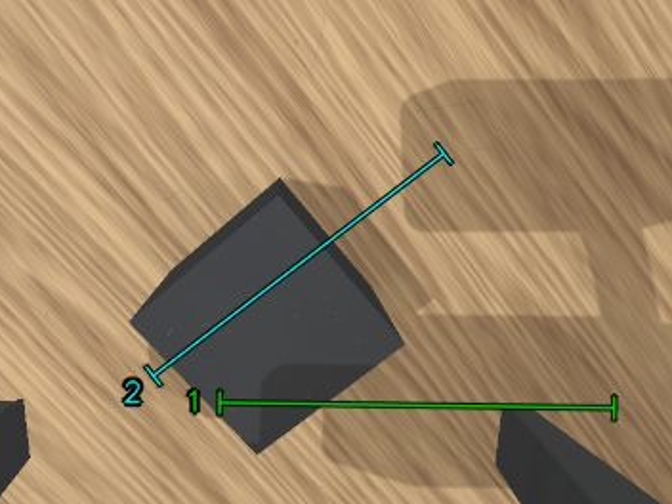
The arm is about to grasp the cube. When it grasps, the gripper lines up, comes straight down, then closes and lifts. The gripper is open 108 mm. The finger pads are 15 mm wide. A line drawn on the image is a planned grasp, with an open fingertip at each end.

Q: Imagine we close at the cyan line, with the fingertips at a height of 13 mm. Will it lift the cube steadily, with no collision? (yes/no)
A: yes
